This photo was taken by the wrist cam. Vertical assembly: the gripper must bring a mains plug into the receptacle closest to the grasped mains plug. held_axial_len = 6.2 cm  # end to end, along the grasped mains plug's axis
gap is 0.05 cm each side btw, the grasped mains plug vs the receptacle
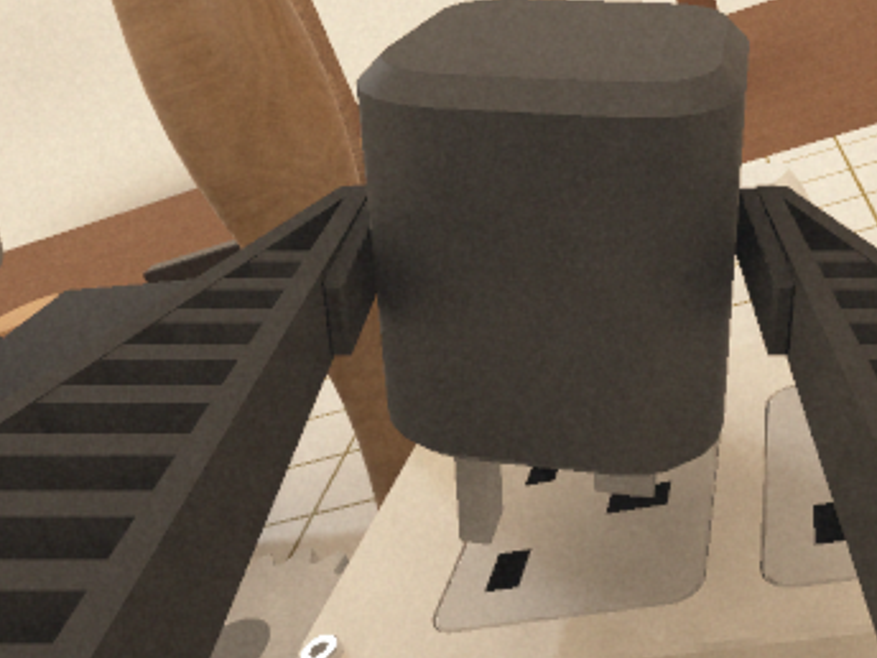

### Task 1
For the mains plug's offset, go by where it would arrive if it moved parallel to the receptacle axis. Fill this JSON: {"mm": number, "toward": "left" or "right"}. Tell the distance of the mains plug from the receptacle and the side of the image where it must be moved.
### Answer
{"mm": 1, "toward": "right"}

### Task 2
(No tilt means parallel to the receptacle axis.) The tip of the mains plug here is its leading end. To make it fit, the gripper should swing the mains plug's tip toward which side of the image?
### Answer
Right

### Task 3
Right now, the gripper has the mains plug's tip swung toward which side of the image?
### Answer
Left

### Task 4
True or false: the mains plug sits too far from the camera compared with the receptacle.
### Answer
False

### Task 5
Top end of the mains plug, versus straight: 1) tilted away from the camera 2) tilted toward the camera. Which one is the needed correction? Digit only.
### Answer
1

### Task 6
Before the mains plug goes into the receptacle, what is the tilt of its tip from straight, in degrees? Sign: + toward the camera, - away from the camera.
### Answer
-8.9°
